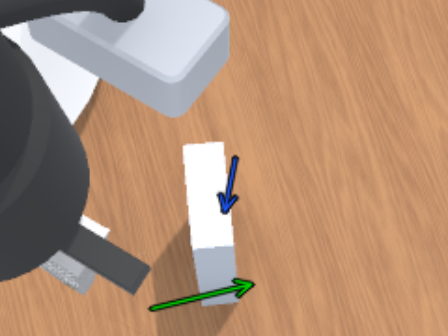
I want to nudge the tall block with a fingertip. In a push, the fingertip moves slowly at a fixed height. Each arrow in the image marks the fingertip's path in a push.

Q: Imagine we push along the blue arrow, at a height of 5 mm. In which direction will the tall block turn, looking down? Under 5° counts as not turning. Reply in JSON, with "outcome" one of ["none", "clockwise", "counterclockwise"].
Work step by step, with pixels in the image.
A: The push goes from [235, 158] to [224, 210].
In the image, it goes mostly down.
The center of mass is at [212, 227]. Projected to the push's height, it's at [215, 253].
The push's line passes through the center of mass.
Pushing down, through the center of mass, slides it with almost no turn.
Answer: {"outcome": "none"}
